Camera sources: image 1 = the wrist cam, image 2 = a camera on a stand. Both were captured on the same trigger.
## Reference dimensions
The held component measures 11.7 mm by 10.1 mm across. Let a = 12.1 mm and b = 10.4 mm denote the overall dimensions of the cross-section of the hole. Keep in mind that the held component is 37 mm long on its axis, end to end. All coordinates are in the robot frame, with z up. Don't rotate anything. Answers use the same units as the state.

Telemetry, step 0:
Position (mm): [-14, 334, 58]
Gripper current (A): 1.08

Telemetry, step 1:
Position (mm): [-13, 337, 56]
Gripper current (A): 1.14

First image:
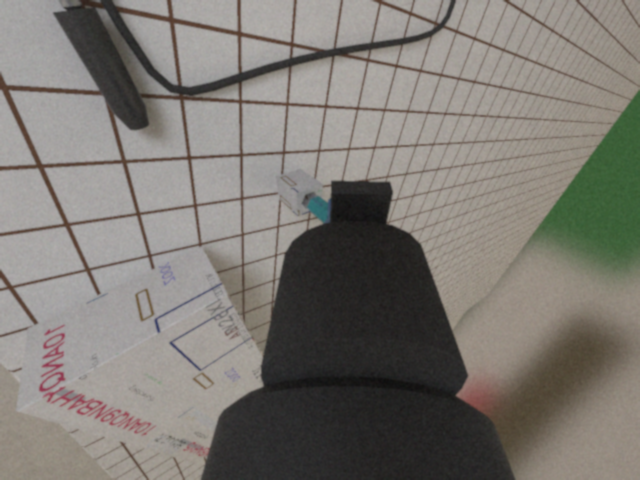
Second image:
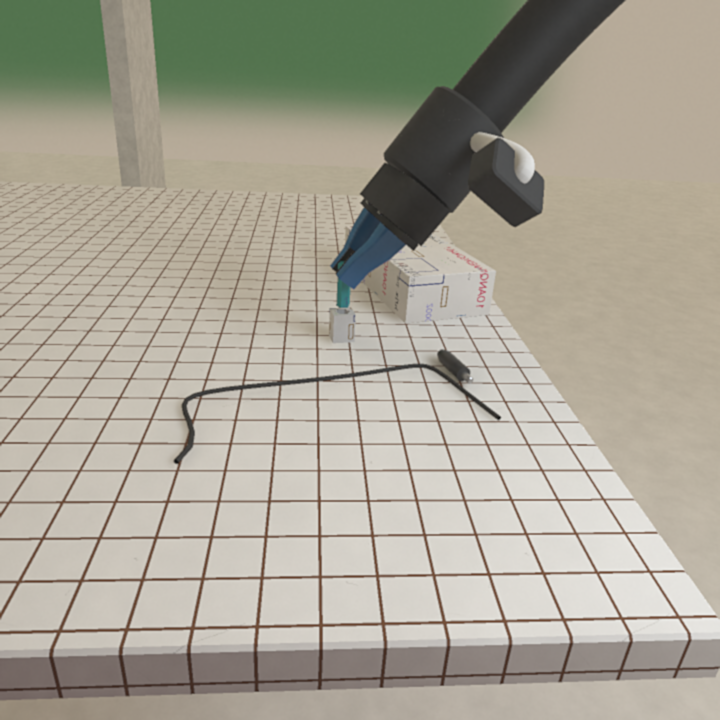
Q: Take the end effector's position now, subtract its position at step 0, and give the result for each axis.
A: [1, 3, -2]
